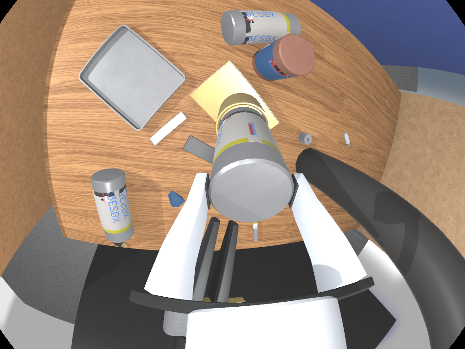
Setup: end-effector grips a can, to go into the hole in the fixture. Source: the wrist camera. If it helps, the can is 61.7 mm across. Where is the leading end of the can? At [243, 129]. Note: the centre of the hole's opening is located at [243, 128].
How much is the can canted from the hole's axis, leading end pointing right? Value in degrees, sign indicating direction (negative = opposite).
0
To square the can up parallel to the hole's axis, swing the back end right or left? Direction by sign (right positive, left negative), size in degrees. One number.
0
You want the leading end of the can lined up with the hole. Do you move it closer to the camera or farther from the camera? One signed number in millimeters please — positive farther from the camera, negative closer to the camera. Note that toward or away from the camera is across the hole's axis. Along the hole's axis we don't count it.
-0.4
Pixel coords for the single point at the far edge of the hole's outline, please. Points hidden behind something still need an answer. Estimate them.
[246, 149]
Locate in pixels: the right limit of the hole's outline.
[267, 125]
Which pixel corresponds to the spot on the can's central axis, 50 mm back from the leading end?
[245, 147]
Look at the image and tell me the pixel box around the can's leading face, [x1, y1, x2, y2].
[220, 107, 265, 148]
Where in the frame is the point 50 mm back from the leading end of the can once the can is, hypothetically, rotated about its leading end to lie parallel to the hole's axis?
[245, 147]
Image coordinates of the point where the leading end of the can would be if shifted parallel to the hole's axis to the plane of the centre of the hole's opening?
[243, 129]
